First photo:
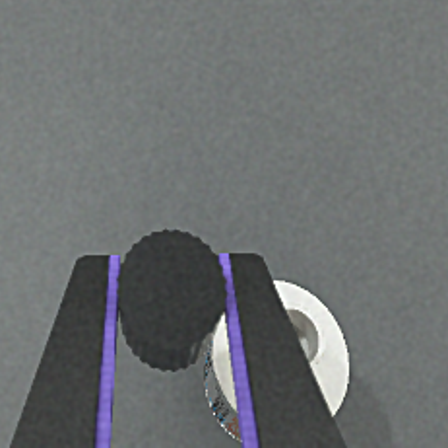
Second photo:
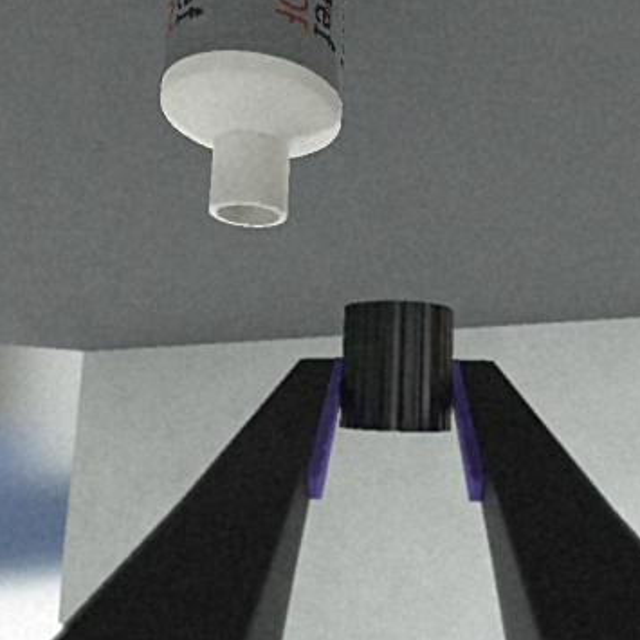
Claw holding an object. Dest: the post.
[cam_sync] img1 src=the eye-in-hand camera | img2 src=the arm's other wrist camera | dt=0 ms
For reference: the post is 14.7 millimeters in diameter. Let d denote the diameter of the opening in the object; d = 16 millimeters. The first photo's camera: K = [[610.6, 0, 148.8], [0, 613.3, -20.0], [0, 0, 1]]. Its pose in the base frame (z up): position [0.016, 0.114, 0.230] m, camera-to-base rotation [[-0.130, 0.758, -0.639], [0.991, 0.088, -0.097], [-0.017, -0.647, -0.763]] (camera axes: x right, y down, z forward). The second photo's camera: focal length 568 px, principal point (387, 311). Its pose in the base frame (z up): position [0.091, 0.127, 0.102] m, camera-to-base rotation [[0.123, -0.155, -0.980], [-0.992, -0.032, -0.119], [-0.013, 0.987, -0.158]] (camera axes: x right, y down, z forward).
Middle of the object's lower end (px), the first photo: (168, 314)
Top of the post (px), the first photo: (293, 336)
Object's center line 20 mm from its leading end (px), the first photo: (171, 289)
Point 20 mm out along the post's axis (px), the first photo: (308, 317)
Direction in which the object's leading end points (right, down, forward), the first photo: [0.00, 0.65, 0.76]
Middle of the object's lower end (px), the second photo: (398, 309)
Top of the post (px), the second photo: (248, 215)
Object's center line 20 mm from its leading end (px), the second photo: (395, 416)
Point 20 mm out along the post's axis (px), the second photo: (243, 317)
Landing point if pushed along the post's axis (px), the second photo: (399, 218)
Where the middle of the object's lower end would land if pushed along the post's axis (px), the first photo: (168, 332)
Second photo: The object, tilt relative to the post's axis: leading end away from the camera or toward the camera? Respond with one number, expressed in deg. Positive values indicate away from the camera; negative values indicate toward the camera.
-0.6
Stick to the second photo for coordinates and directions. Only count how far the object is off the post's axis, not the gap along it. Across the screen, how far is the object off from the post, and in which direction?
29 mm to the right
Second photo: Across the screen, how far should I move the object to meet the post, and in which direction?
29 mm to the left
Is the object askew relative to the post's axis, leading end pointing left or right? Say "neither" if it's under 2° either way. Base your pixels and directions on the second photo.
neither
